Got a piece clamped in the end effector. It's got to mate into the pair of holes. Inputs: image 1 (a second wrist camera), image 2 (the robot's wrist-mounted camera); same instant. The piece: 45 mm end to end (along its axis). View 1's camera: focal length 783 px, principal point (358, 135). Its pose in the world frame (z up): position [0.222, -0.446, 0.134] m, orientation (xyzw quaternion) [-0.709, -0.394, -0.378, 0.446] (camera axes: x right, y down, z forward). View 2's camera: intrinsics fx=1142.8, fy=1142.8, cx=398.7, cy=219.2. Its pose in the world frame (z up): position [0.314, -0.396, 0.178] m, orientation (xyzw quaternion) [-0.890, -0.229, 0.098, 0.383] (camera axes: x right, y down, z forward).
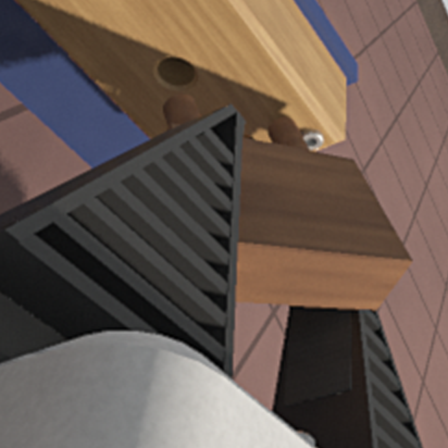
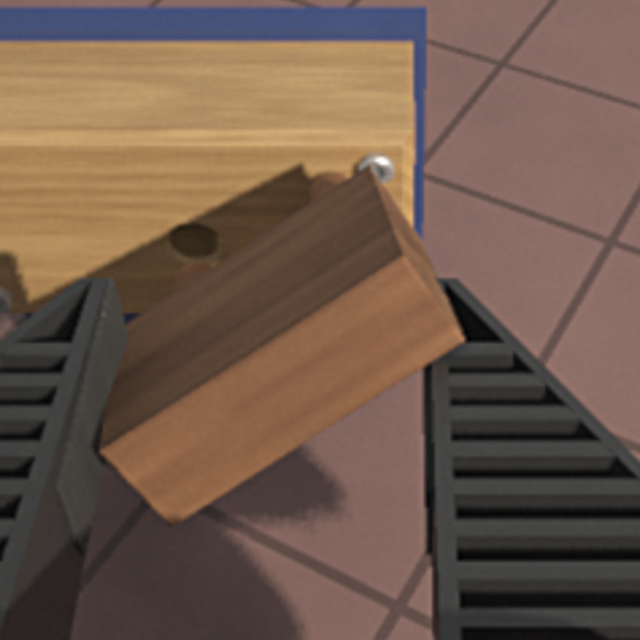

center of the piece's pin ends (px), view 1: (232, 116)
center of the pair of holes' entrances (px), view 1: (209, 112)
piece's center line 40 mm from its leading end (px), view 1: (294, 258)
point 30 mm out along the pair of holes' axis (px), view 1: (187, 220)
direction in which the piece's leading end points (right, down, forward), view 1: [-0.38, -0.62, 0.69]
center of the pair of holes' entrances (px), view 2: (271, 244)
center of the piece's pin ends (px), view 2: (263, 235)
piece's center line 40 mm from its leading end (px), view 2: (280, 374)
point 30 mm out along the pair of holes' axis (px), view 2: (253, 400)
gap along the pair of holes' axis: 4.9 mm
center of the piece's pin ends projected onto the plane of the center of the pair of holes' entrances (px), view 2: (266, 213)
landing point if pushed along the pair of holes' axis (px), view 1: (234, 101)

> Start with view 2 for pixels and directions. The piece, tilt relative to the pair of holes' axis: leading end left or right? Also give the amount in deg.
left, 6°

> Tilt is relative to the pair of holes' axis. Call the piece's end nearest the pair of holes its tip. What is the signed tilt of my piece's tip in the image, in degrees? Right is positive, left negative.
-6°

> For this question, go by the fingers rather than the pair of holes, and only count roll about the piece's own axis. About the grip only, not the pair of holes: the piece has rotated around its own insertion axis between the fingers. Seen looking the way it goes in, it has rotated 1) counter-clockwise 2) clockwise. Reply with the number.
1

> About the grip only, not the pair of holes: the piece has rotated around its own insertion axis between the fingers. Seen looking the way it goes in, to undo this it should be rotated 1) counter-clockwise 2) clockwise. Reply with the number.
2

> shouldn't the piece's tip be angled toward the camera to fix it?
yes

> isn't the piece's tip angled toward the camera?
no

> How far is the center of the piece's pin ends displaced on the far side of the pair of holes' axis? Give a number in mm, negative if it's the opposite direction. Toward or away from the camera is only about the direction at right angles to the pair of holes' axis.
-6.4

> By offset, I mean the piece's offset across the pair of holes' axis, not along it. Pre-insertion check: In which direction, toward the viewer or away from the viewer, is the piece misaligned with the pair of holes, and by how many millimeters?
Toward the viewer, 6.4 mm

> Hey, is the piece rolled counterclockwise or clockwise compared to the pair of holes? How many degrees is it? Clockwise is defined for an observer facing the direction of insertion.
counterclockwise, 31°

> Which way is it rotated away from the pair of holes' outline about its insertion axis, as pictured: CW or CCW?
CCW
